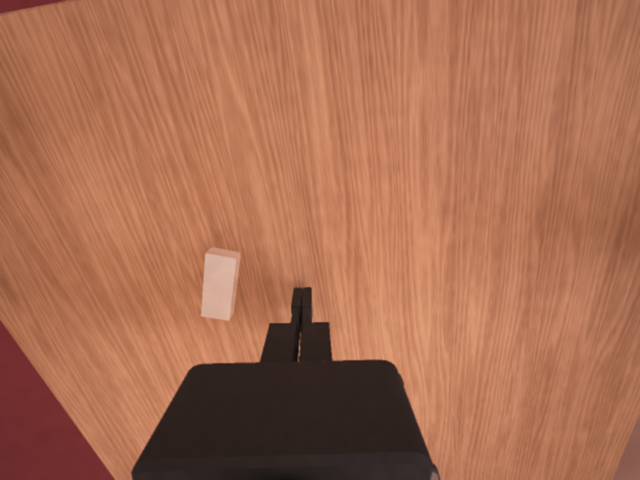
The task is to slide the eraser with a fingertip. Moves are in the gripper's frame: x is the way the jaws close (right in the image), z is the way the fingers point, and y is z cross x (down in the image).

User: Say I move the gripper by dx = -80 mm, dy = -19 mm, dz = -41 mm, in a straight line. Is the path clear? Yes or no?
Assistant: Yes
